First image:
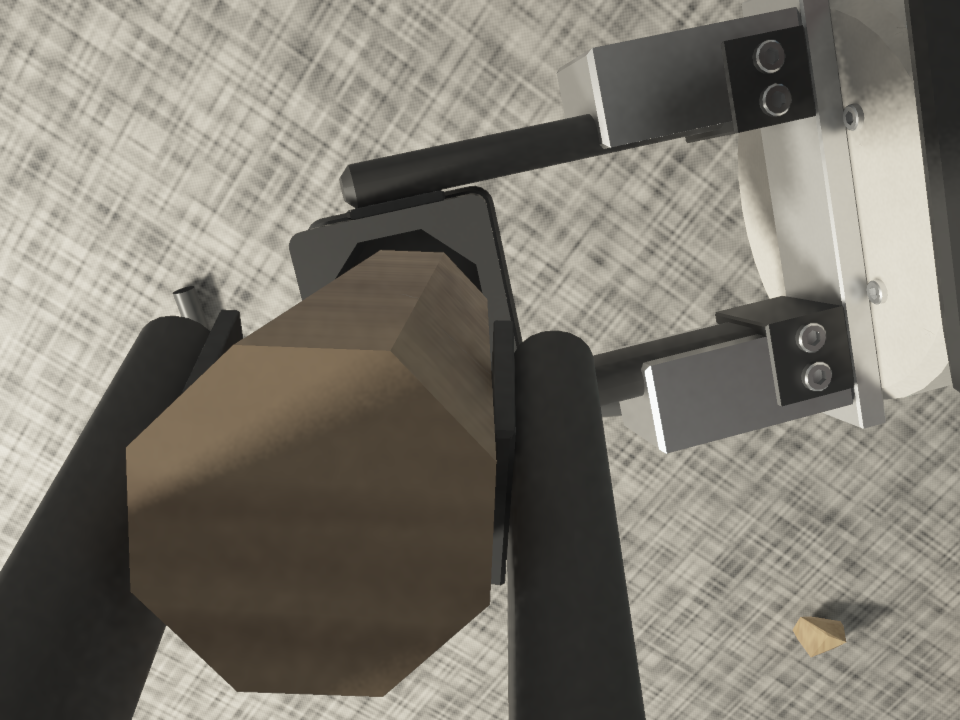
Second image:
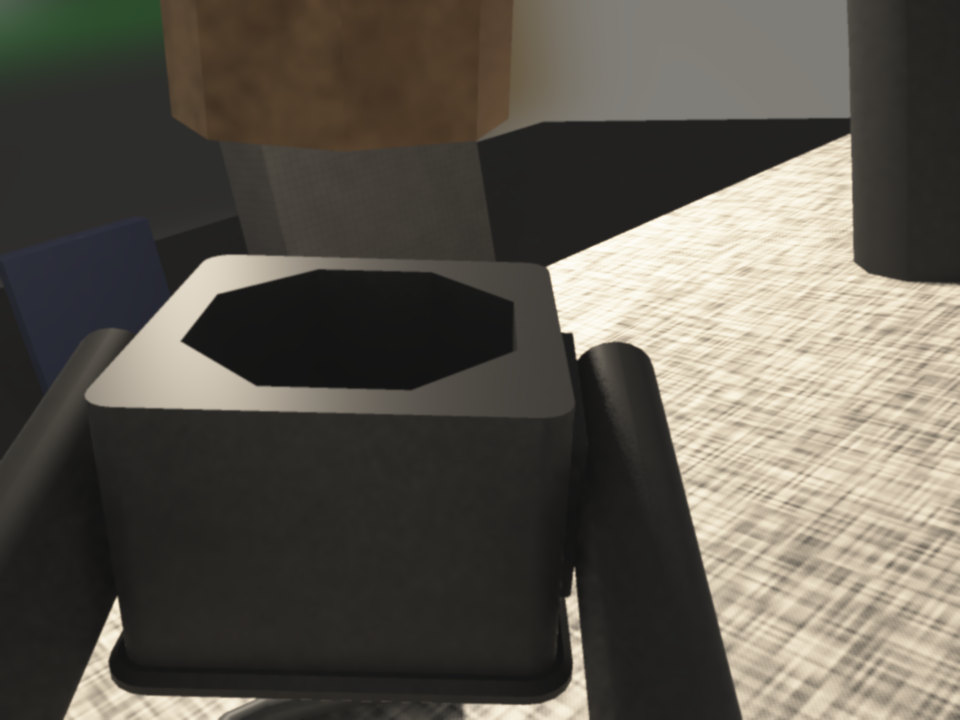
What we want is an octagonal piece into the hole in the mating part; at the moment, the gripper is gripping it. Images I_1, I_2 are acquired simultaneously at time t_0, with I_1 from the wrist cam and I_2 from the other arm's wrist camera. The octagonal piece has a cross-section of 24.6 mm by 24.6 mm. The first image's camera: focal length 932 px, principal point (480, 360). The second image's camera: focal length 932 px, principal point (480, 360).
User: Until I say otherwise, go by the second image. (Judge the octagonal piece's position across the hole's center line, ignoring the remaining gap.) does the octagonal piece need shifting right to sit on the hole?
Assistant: yes
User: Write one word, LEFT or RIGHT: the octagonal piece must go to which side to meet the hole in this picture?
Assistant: RIGHT
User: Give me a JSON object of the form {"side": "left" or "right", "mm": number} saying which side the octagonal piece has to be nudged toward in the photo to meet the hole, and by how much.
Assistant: {"side": "right", "mm": 0.6}
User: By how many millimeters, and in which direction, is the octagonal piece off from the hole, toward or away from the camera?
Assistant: 1.9 mm toward the camera
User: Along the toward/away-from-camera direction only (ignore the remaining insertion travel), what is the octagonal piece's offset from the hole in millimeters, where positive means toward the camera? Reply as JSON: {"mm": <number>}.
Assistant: {"mm": 1.9}
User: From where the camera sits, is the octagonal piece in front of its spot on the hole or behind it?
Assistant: in front
